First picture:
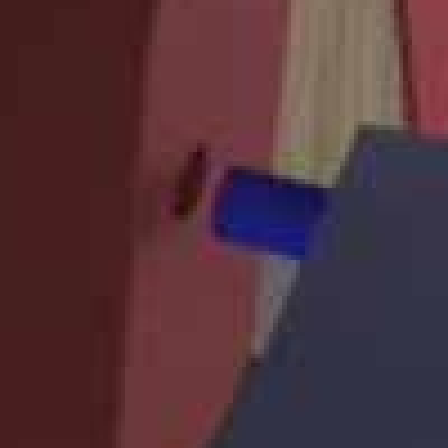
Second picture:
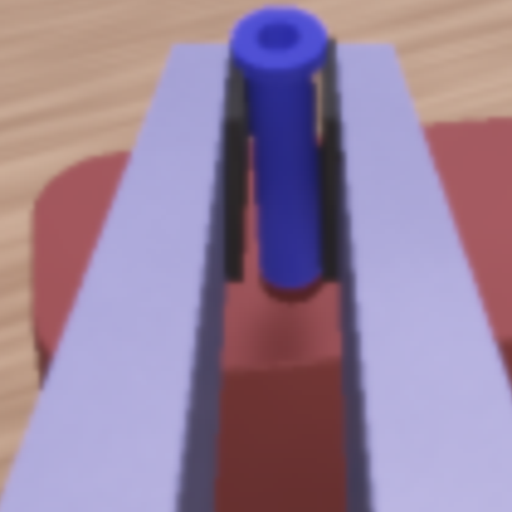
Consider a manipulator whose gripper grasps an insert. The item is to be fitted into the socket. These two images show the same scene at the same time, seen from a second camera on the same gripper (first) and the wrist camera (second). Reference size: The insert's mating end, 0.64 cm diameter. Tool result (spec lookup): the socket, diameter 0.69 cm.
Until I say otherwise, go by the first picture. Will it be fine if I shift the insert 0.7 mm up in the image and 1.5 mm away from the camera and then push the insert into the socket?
Not yet. Tilt the insert's back end 2 degrees down in the image, pivoting on its tip. Then make that move, and push it straight in.

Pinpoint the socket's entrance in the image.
[191, 183]

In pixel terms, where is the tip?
[225, 202]

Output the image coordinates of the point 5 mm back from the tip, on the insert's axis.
[281, 216]

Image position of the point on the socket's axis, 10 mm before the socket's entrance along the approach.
[299, 215]

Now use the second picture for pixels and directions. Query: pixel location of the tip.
[290, 263]

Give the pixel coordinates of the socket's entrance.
[291, 277]

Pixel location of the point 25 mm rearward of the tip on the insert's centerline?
[280, 73]

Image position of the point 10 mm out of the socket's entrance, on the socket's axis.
[291, 208]

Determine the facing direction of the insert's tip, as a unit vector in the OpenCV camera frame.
[0.04, 0.83, 0.56]

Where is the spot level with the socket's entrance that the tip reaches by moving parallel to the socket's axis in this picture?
[290, 289]

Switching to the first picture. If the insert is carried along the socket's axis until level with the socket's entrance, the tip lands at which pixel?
[183, 189]
